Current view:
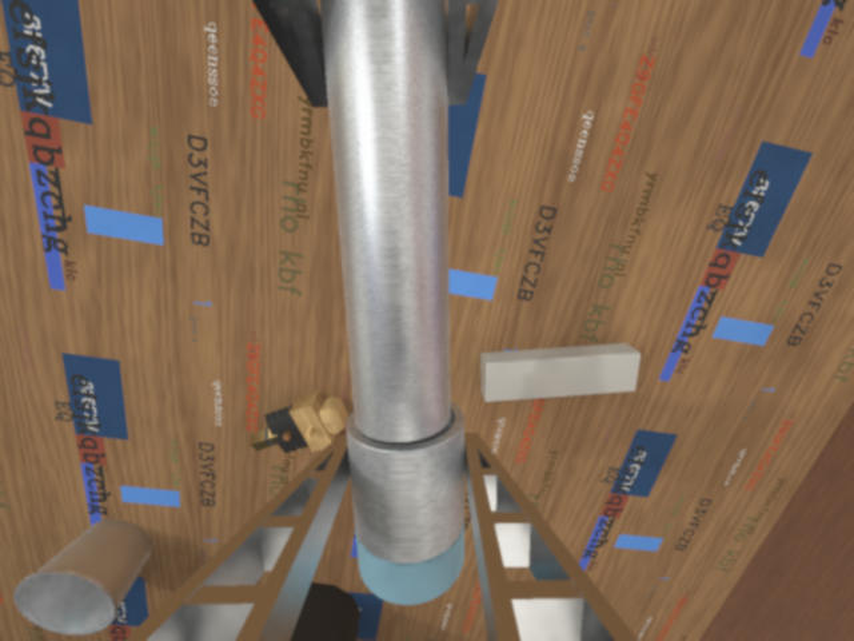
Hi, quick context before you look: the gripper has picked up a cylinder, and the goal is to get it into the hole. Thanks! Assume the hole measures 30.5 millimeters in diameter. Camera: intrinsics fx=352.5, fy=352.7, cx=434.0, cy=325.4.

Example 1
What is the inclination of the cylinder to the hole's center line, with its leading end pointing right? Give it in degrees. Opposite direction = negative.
0
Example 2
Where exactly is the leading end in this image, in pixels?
[403, 415]
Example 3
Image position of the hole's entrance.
[406, 417]
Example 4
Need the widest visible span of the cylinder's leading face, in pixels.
95
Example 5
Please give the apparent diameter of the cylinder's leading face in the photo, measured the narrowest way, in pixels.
47
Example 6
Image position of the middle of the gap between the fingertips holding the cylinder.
[390, 94]
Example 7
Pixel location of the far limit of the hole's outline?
[404, 395]
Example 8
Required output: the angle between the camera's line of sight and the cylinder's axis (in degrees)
62
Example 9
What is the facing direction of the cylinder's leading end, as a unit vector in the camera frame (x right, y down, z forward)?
[0.02, 0.97, 0.25]
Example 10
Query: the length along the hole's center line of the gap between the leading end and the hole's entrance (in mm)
2
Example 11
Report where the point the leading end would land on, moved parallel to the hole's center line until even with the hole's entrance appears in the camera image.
[403, 420]
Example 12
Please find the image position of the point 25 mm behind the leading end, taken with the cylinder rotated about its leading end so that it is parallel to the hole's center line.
[399, 335]
